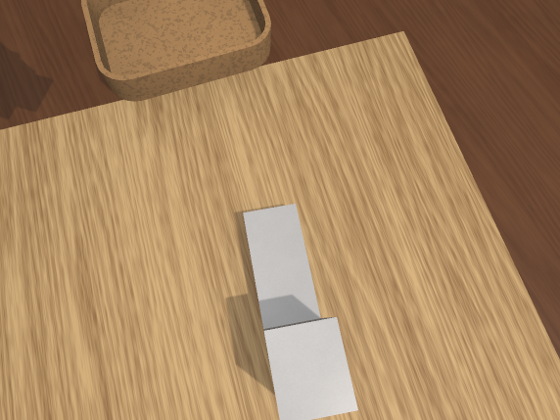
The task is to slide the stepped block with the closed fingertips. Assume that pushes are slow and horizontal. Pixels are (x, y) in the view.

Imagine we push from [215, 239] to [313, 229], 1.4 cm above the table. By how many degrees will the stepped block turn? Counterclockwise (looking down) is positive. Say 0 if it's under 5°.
-37
